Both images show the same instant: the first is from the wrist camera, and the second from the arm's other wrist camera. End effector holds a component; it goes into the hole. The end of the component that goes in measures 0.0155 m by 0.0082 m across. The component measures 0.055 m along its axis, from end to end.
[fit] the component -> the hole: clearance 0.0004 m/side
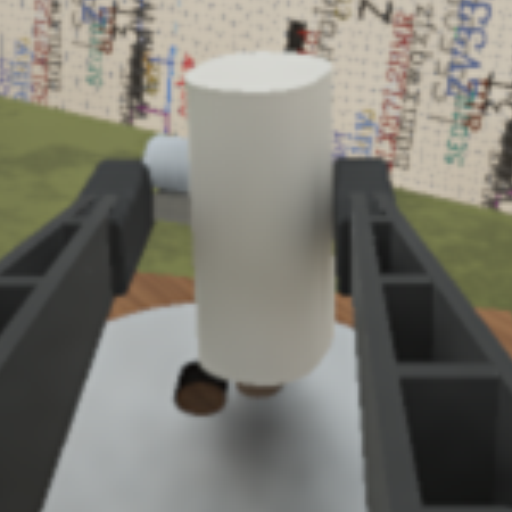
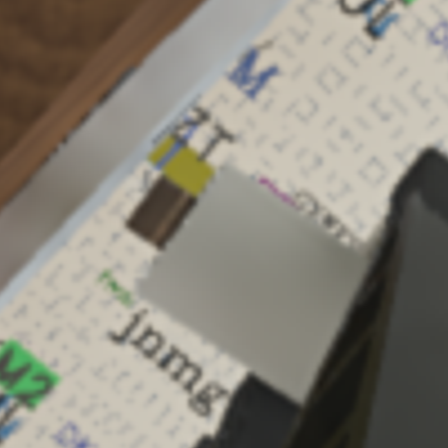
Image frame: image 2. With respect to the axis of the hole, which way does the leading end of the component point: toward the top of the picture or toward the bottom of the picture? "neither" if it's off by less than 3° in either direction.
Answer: Down
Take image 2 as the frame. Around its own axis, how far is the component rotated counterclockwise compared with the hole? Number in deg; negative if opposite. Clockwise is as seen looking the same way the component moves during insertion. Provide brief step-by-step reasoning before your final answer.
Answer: Across its leading end, its midline runs from (124, 223) to (159, 174)
Matched to the hole, that would run from (126, 221) to (158, 176)
So it's rolled about 20° clockwise
Answer: -20
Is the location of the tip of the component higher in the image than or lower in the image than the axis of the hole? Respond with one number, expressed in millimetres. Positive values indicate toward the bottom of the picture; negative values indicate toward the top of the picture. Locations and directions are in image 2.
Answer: 10.2
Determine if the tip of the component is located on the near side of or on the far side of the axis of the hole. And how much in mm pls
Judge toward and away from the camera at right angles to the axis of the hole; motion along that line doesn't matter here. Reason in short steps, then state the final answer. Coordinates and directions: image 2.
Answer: Image 2: leading end at (142, 198), hole at (174, 121)
Image 1: leading end at (267, 374), hole at (202, 386)
Let g be the gap along the axis, d the offset away from image 2's camera, and s the offset downward in image 2
s ≈ 10.2 mm
In image 2 it looks 3.7 mm out along the axis: 1.0 g + 0.02 d = 3.7
In image 1 it looks 2.8 mm out along the axis: 0.81 g + 0.52 d - 0.25 s = 2.8
Solving: g = 3.6 mm, d = 4.7 mm
Answer: 4.7 mm to the far side
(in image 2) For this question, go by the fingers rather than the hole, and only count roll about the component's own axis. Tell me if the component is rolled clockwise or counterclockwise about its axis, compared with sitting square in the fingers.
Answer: Clockwise
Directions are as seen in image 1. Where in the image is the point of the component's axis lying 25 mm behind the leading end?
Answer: (264, 242)
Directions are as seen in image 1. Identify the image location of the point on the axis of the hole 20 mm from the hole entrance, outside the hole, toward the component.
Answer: (210, 285)
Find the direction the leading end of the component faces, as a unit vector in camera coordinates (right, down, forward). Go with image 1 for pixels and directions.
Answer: [0.02, 0.96, 0.27]
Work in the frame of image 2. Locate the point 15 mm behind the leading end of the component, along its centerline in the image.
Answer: (237, 263)
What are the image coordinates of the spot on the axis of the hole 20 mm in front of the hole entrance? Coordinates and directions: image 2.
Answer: (290, 226)
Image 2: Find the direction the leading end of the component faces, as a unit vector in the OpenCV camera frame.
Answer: [-0.79, -0.57, -0.22]
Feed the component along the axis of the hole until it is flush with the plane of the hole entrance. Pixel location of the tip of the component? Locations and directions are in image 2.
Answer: (120, 180)
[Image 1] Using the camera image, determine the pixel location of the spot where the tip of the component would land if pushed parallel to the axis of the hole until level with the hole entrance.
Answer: (265, 392)
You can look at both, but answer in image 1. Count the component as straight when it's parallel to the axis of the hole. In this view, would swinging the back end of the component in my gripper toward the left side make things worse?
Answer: Yes
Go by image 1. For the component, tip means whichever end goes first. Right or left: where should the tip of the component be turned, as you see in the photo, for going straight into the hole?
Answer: left
